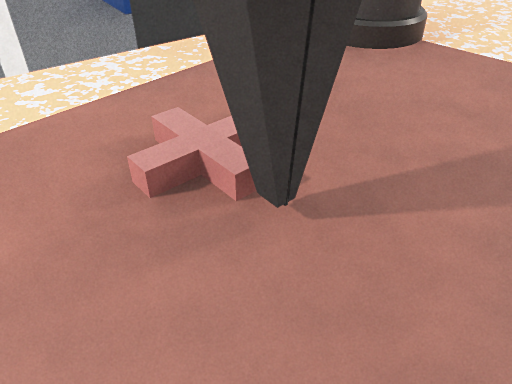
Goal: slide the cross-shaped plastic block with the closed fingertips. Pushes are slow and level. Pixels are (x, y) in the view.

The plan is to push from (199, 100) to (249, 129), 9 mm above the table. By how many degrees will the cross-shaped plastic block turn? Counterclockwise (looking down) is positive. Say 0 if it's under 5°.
-21
